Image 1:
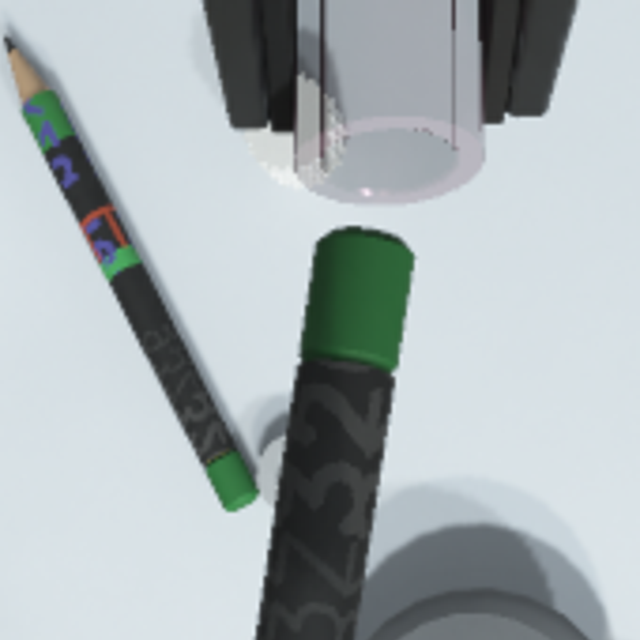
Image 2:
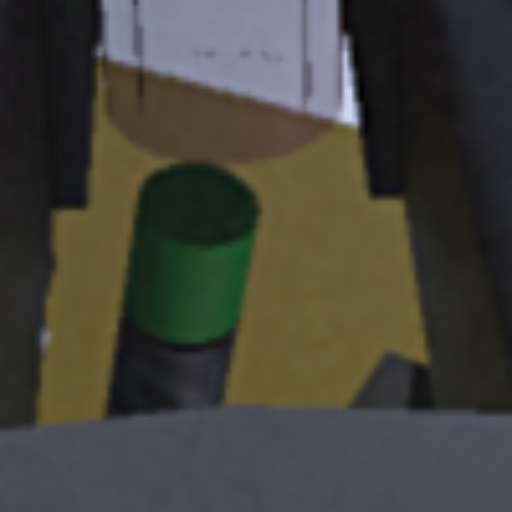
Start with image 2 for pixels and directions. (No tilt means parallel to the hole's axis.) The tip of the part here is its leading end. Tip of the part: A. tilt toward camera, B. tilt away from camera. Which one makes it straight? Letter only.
B

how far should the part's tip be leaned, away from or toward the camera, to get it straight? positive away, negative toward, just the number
+7.7°

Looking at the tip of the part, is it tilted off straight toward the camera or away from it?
Toward

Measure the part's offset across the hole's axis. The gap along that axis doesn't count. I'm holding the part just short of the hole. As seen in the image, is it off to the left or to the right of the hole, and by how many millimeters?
To the left, 1.9 mm

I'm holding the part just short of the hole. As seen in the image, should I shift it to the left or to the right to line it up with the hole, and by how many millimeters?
To the right, 1.9 mm

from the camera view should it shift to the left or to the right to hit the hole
to the right

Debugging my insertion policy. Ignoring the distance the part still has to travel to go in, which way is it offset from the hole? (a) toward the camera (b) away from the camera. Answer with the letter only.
a

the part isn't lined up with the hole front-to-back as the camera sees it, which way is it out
forward, toward the camera

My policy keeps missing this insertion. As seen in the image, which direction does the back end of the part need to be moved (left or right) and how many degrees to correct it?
Right, 9.3 degrees
